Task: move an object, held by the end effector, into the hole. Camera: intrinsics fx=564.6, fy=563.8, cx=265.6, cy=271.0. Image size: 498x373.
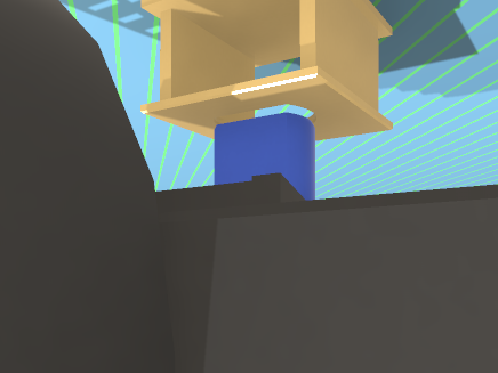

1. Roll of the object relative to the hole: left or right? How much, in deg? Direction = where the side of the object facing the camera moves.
0.0°
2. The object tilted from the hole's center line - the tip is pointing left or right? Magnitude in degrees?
0.0°
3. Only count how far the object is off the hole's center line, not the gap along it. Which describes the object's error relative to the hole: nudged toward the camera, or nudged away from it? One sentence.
It's nudged toward the camera.
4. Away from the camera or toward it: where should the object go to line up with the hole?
Away from it
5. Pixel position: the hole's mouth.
(264, 119)
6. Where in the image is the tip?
(264, 125)
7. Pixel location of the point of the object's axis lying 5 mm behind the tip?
(264, 149)
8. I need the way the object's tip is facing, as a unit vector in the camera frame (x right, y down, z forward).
[0.00, -1.00, 0.02]
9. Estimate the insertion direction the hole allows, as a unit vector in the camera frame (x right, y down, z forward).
[0.00, -1.00, 0.02]
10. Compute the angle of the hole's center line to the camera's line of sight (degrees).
73.6
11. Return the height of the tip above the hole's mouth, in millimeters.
2
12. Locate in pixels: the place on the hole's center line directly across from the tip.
(264, 128)
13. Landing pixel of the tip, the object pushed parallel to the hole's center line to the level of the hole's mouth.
(264, 116)
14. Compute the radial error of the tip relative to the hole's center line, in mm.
2
